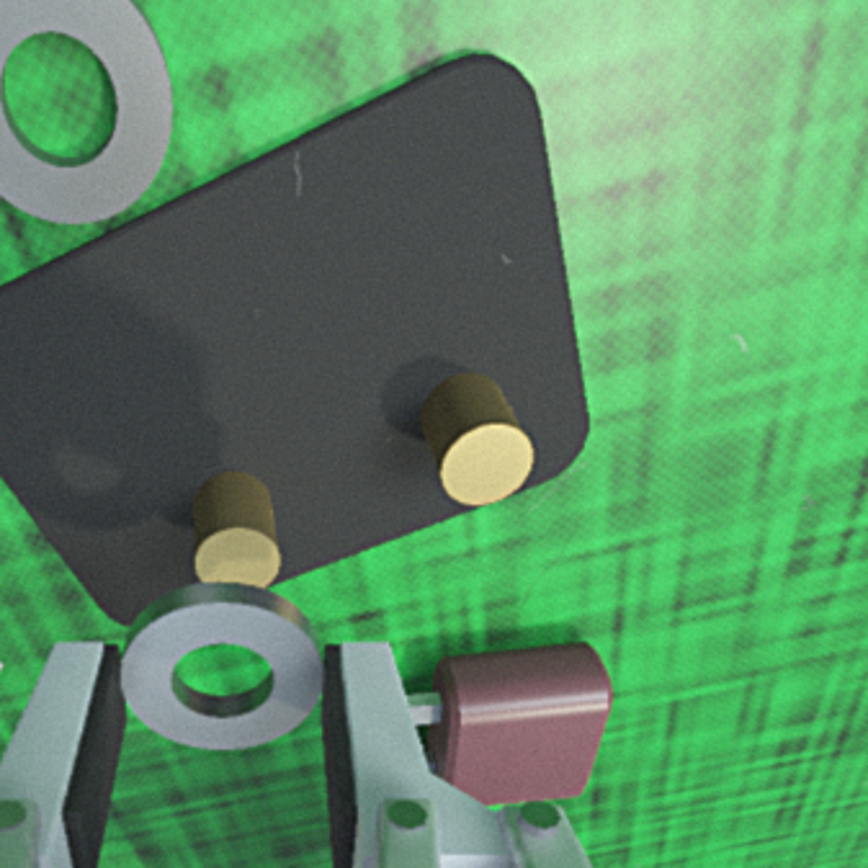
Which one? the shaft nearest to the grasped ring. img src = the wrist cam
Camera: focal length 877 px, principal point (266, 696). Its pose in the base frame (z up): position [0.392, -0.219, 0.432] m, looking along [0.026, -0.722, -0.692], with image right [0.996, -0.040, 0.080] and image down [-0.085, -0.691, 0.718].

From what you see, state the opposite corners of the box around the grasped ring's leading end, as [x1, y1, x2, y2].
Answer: [123, 580, 320, 726]
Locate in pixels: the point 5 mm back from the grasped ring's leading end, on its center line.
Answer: (222, 681)
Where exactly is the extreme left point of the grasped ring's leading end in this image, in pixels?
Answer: (124, 663)
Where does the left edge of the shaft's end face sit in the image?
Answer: (195, 566)
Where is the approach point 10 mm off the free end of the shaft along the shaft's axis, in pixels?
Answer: (240, 598)
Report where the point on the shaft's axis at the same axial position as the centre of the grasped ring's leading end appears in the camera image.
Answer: (247, 672)
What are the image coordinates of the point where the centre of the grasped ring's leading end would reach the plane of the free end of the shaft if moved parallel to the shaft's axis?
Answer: (215, 549)
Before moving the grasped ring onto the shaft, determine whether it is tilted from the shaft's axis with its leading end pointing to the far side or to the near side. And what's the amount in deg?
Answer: 1 deg to the far side
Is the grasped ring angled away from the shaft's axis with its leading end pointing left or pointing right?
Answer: right
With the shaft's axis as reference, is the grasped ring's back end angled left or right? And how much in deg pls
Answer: 2 deg left
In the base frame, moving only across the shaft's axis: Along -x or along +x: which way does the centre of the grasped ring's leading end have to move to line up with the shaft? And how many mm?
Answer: 4 mm +x
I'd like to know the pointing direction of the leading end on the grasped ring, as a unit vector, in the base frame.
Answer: [0.04, -0.02, -1.00]
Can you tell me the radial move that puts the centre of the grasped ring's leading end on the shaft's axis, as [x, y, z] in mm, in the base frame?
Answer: [3.8, -3.4, 0.0]
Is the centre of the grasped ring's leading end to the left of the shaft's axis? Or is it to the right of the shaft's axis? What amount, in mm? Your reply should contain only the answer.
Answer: 4 mm left
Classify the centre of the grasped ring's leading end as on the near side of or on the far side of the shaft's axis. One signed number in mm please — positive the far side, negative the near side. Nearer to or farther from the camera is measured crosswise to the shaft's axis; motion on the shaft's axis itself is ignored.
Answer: -3
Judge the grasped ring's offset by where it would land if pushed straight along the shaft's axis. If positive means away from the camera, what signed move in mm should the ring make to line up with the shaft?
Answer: +3 mm
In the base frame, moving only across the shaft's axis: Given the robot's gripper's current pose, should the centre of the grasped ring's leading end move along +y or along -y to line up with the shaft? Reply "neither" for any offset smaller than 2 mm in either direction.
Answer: -y
